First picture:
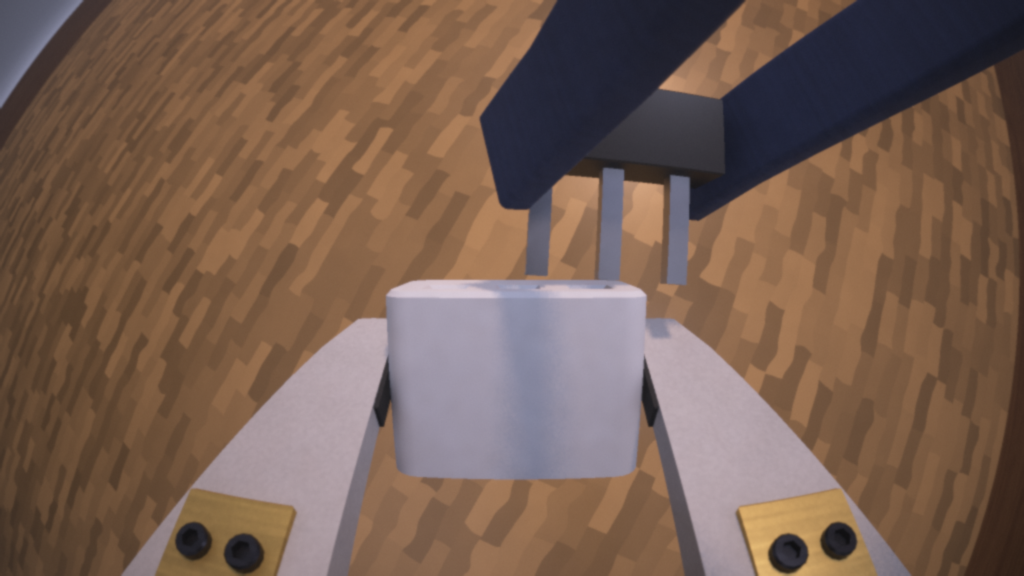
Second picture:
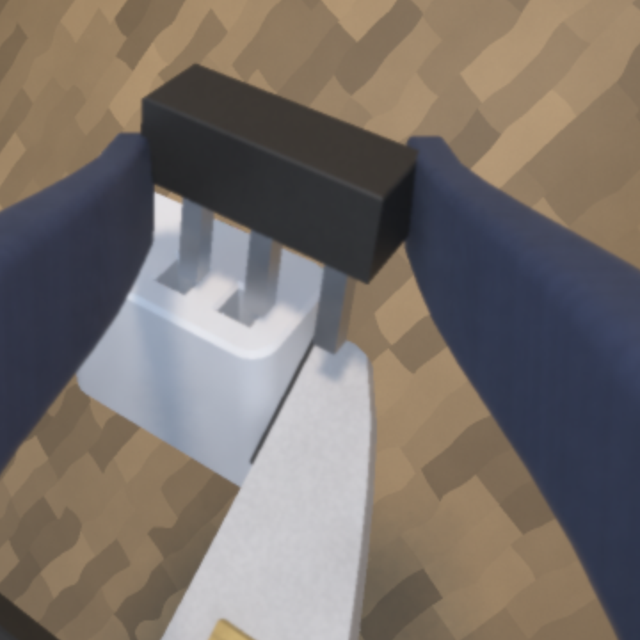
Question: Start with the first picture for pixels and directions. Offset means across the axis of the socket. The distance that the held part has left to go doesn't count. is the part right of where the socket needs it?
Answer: yes
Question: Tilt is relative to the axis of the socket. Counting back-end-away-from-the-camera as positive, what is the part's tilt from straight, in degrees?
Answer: 6 degrees
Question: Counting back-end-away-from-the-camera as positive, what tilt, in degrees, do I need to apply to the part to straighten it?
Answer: -6 degrees
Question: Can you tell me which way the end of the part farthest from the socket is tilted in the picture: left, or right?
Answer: Right
